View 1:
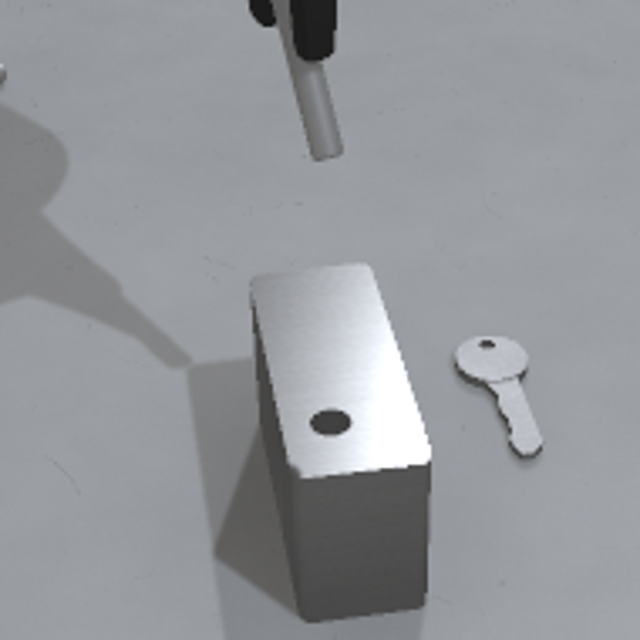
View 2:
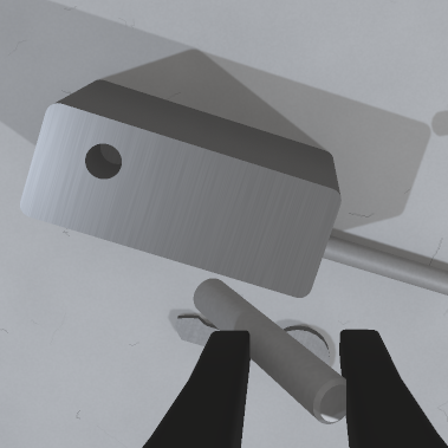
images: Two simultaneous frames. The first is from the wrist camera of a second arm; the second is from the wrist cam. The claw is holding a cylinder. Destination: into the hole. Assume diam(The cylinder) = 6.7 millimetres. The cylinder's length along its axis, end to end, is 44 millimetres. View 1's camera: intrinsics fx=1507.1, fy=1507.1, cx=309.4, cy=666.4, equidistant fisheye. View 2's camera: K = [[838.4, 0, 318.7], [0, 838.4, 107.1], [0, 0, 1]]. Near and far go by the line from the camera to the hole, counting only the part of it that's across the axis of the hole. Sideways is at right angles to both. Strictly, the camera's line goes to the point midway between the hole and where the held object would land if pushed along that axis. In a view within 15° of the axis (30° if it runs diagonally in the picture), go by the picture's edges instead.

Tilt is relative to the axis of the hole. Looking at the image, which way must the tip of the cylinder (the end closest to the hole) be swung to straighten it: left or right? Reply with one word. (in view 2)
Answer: right
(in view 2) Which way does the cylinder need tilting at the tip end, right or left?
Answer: Right
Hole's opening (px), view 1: (330, 422)
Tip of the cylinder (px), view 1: (328, 158)
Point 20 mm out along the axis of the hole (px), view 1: (328, 343)
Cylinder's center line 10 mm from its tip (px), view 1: (316, 110)
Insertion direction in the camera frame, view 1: [0.03, 0.65, 0.76]
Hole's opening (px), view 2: (103, 161)
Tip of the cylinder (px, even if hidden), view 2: (209, 294)
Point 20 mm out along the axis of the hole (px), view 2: (81, 183)
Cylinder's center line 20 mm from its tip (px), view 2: (257, 336)
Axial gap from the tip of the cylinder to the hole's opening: 42.6 mm
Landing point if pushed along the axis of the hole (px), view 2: (227, 224)
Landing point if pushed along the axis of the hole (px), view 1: (333, 327)
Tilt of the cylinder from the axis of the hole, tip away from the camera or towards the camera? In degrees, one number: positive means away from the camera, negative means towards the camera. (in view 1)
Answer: -26
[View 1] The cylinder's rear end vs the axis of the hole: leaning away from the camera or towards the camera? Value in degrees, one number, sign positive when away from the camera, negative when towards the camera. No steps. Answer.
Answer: 26
